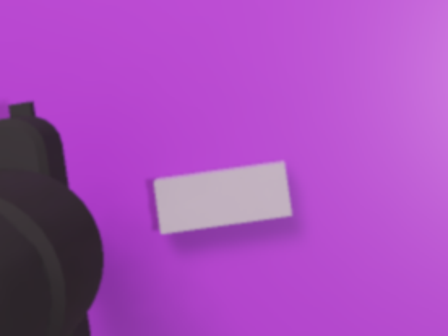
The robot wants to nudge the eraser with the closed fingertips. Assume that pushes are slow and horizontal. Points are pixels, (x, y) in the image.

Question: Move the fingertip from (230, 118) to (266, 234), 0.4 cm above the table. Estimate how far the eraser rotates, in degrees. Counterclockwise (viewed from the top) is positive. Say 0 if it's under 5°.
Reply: -53
